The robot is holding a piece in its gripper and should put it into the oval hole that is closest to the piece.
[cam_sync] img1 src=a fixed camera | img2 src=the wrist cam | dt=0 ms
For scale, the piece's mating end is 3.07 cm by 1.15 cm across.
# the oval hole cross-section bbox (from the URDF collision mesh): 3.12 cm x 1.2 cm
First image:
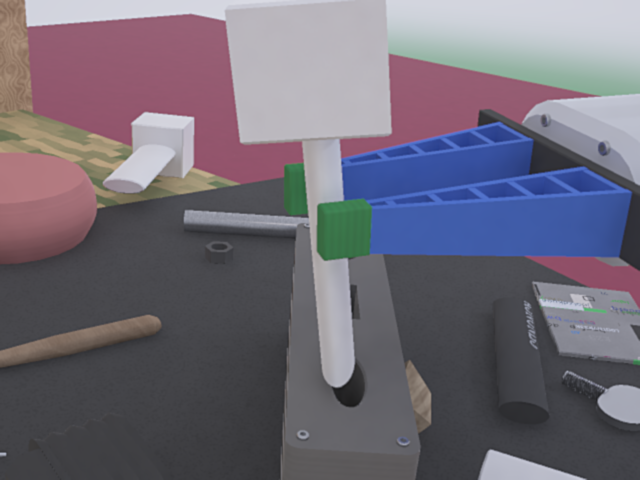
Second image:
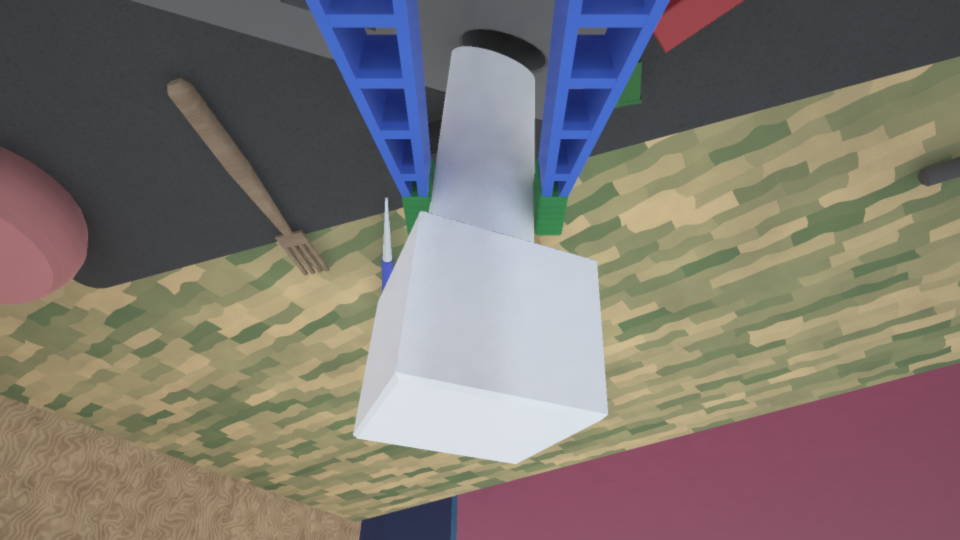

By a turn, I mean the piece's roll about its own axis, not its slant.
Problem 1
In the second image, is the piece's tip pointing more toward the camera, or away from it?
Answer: Away

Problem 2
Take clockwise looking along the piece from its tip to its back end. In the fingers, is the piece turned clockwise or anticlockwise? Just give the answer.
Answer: Anticlockwise

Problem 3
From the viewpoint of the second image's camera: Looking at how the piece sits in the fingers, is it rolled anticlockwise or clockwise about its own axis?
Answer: Clockwise

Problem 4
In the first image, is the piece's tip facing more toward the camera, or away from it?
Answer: Away
